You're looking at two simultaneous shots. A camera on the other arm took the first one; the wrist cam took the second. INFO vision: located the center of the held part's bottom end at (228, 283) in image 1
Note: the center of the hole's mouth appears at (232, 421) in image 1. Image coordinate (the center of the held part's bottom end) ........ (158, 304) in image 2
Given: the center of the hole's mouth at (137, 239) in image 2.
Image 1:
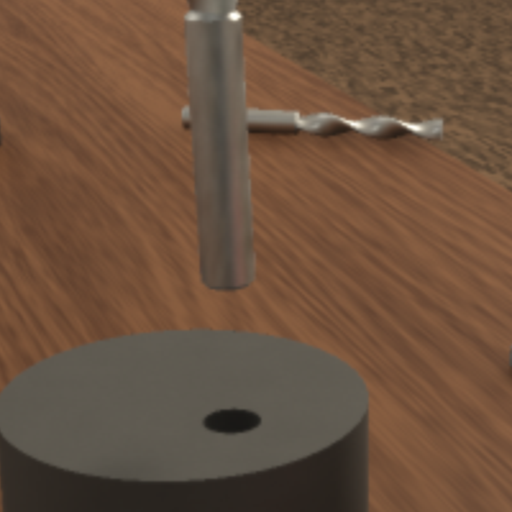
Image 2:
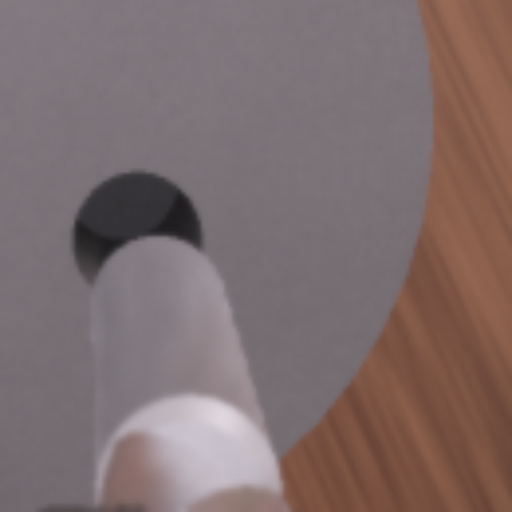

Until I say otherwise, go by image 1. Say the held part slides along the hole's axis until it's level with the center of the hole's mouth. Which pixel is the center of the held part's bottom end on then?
(232, 418)
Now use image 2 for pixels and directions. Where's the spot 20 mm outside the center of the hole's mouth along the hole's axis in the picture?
(156, 307)
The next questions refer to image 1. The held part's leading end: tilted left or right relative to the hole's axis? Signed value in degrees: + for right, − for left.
2
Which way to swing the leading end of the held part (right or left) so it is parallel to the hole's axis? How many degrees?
2 degrees left
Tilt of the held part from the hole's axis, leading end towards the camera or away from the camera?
towards
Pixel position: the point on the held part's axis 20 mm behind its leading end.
(220, 156)
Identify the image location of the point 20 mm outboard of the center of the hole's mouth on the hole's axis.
(228, 302)
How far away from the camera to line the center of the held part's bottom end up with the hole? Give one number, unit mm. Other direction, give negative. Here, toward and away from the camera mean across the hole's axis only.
-0.8
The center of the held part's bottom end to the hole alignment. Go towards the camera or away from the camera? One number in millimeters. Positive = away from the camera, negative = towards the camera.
-0.8
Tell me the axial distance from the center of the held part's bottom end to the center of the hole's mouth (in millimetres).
22.7
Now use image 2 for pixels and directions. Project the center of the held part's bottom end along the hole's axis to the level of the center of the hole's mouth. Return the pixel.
(136, 228)
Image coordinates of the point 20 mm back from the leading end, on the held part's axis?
(170, 383)
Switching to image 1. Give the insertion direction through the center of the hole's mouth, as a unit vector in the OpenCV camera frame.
[-0.03, 0.93, 0.37]
